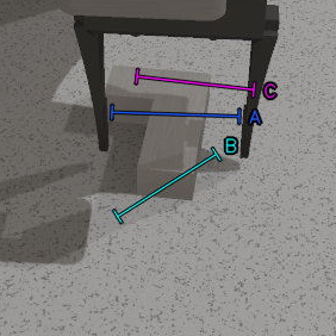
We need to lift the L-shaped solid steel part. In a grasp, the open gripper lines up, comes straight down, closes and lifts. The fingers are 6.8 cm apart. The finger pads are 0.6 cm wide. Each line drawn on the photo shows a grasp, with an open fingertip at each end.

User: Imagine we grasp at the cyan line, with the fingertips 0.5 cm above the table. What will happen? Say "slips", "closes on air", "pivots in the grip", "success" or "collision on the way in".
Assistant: slips
